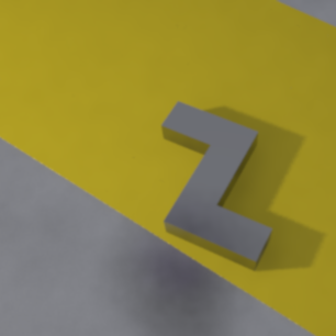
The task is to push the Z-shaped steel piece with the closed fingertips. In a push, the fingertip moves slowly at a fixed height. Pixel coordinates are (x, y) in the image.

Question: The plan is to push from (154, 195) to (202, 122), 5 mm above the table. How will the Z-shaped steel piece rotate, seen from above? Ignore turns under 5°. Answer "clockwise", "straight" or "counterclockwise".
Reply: clockwise
